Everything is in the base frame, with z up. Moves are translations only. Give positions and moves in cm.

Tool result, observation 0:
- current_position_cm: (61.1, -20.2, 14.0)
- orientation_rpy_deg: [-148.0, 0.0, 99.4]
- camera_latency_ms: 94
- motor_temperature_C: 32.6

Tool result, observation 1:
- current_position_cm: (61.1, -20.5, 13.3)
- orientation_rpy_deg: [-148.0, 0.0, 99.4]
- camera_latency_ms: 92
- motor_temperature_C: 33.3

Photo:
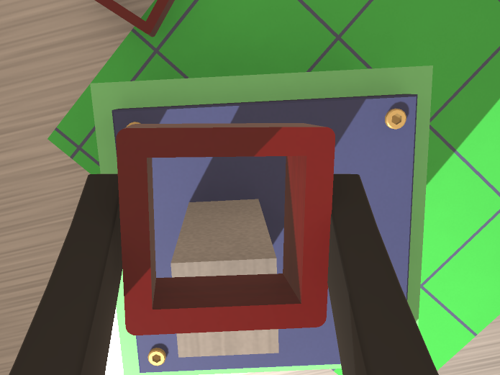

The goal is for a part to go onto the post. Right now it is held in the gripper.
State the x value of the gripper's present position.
61.1 cm

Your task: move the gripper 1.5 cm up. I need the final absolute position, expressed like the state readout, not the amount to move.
(61.1, -20.5, 14.8)

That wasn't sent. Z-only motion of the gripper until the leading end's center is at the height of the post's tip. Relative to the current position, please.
(0.0, 0.0, -0.6)

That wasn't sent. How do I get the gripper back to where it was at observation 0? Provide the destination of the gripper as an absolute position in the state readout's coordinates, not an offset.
(61.1, -20.2, 14.0)
